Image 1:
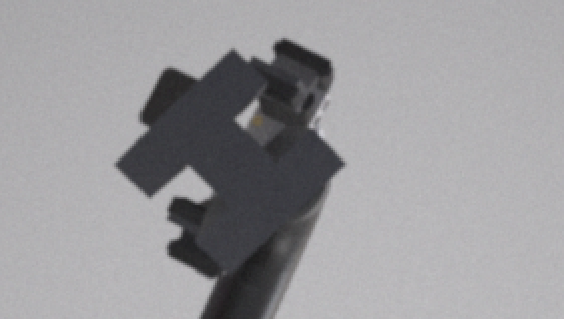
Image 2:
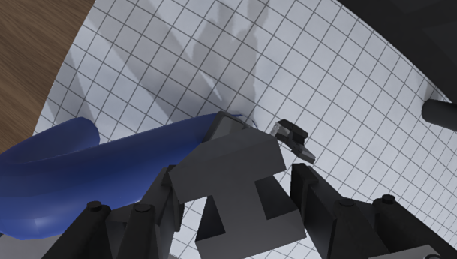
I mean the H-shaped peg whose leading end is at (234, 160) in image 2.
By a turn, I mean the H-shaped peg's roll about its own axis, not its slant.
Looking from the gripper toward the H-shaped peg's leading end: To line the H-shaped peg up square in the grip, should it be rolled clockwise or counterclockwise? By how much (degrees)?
clockwise, 18.1 deg

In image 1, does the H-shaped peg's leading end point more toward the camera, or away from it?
toward

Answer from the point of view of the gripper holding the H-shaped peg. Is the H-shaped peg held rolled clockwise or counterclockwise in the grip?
counterclockwise

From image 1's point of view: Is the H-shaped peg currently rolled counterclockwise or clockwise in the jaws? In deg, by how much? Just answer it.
clockwise, 18.1 deg

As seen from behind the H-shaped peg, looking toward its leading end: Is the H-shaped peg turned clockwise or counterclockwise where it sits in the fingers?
counterclockwise
